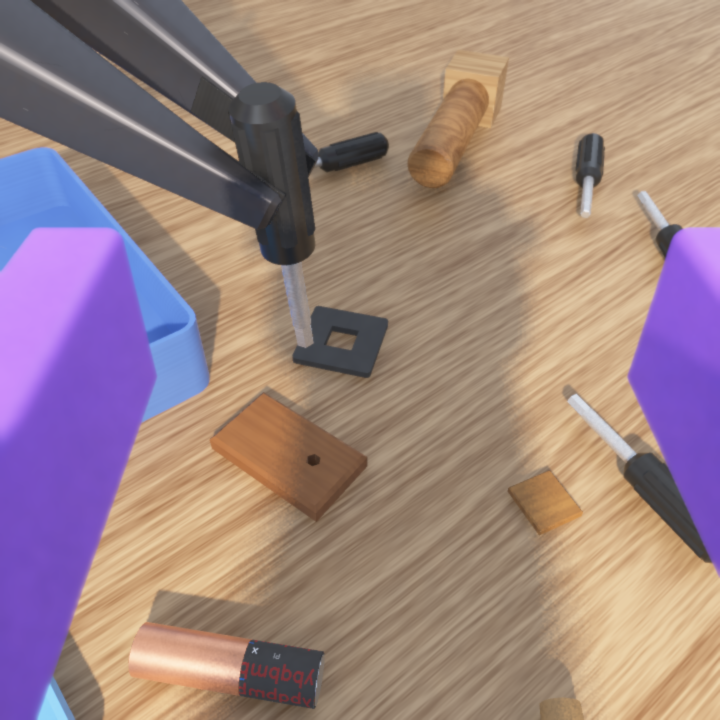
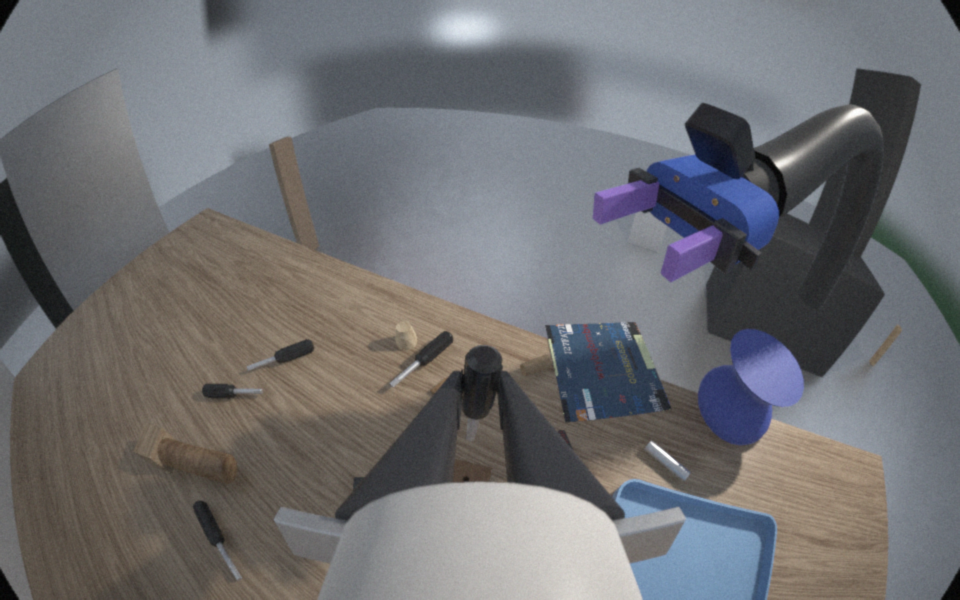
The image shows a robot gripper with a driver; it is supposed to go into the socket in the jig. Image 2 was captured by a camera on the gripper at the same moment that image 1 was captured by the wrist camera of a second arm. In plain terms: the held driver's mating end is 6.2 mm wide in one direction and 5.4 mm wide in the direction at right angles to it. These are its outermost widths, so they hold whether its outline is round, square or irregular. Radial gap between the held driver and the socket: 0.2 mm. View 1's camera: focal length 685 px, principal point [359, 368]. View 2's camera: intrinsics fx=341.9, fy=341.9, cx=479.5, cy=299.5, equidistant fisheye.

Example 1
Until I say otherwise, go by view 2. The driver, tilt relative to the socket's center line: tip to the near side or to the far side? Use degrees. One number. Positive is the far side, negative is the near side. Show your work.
Tip at [470, 437]
50 mm back along its center line: [477, 400]
If it were straight, that would be at [468, 398]
The difference has a component of 2.5 px to the near side
At about 1.56 px/mm, that's 2.5 / 1.56 = 1.6 mm
Its rear end leans asin(1.6 / 50) = 2° that way, so its tip points to the far side
Final answer: 2

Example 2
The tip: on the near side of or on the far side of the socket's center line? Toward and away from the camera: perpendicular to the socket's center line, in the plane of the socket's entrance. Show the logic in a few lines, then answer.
View 2: tip at [470, 437], socket at [466, 479]
View 1: tip at [305, 341], socket at [313, 460]
Let g be the gap along the axis, d the offset away from view 2's camera, and s the offset to the right in view 2
s ≈ 5.7 mm
In view 2 it looks 27.6 mm out along the axis: 0.31 g + 0.95 d - 0.03 s = 27.6
In view 1 it looks 40.4 mm out along the axis: 0.58 g - 0.33 d - 0.75 s = 40.4
Solving: g = 79.0 mm, d = 3.5 mm
Final answer: far side

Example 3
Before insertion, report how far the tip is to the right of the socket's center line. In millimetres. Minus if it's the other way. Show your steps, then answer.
Tip at [470, 437], socket at [466, 479]
Gap along the axis ≈ 79.0 mm
Pushed straight in, it lands at [472, 475]
Its miss has a component of 6.7 px right
Scale that way ≈ 1.18 px/mm
Offset = 6.7 / 1.18 = 5.7 mm
Final answer: 5.7

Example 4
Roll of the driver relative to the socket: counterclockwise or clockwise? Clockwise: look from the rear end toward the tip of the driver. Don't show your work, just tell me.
counterclockwise

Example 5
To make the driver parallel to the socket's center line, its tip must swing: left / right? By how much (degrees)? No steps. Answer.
5° right
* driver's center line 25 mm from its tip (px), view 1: [295, 290]
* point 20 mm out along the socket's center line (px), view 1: [311, 431]
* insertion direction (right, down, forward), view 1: [0.00, 0.68, 0.73]
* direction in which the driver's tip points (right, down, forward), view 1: [0.06, 0.62, 0.78]
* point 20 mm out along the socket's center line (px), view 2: [465, 471]
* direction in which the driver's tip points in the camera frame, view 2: [-0.10, 0.73, 0.68]
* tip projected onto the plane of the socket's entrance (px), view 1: [315, 472]
